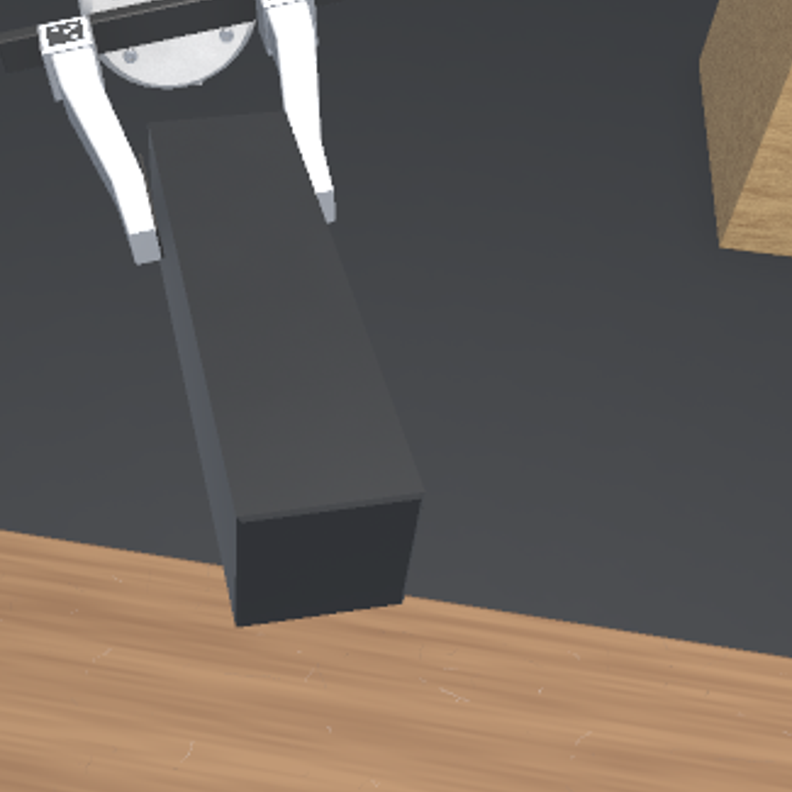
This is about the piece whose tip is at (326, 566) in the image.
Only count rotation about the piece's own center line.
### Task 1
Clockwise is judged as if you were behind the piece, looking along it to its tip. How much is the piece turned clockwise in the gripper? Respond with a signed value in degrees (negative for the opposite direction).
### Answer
-8
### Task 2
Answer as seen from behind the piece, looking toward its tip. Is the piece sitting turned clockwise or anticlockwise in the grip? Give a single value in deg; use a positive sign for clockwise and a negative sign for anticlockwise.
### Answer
-8
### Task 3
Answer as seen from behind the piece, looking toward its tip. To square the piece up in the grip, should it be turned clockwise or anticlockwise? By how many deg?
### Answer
8° clockwise
